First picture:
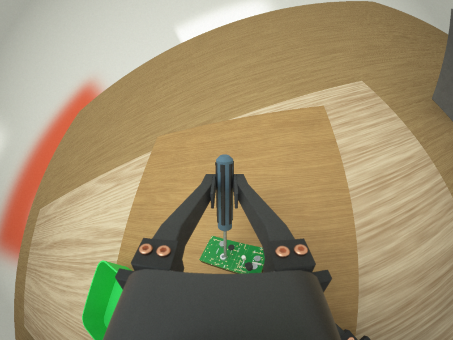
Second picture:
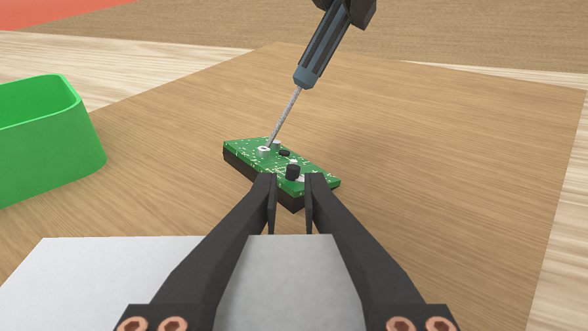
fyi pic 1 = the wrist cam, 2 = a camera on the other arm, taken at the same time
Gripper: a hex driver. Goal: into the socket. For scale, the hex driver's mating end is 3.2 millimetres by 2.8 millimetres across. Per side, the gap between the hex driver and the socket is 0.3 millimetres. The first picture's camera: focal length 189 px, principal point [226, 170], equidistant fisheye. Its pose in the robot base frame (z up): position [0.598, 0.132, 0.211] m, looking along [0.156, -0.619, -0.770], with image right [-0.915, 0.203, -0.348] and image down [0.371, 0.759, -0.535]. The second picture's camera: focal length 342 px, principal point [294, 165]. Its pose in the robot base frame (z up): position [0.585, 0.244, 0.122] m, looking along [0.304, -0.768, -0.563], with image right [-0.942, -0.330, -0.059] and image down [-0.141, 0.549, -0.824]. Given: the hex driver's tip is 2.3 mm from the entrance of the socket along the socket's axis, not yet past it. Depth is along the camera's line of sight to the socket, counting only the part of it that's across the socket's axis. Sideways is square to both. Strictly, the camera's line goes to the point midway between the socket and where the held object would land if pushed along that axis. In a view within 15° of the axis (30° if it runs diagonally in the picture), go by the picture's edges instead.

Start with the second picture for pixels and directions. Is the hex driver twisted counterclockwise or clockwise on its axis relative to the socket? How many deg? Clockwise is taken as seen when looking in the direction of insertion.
Hard to tell from this view: somewhere between 66° clockwise and 21° counterclockwise. A closer look or another angle would help.
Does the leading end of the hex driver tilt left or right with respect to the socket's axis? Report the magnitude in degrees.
left, 20°
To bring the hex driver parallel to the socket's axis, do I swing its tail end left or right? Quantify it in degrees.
left, 20°
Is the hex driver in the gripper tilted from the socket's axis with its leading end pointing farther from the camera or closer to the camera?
closer
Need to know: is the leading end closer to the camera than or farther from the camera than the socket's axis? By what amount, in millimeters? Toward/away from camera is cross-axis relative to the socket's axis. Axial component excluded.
closer, 3.0 mm
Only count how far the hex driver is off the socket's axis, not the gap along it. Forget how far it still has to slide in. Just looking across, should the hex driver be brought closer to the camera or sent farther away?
farther away
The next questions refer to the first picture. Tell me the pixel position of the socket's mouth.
[223, 256]
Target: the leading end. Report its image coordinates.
[225, 256]
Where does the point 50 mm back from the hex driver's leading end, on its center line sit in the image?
[224, 220]
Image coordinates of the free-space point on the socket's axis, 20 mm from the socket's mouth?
[217, 248]
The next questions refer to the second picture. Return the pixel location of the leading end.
[267, 146]
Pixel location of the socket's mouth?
[264, 148]
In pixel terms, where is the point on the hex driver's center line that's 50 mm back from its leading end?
[308, 70]
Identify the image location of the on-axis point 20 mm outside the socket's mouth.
[268, 116]
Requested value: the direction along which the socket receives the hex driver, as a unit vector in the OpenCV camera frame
[-0.17, 0.90, 0.39]
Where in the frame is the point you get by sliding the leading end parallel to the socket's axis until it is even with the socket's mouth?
[266, 150]
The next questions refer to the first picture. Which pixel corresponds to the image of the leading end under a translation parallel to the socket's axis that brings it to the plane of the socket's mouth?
[225, 257]
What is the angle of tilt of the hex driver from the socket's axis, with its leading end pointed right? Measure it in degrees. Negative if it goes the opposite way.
-20
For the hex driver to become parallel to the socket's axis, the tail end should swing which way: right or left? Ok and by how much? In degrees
left, 20°
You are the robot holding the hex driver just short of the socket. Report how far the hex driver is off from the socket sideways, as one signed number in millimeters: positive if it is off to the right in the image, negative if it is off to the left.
+1.6 mm
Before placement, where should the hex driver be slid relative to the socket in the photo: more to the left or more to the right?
It should be slid more to the left.
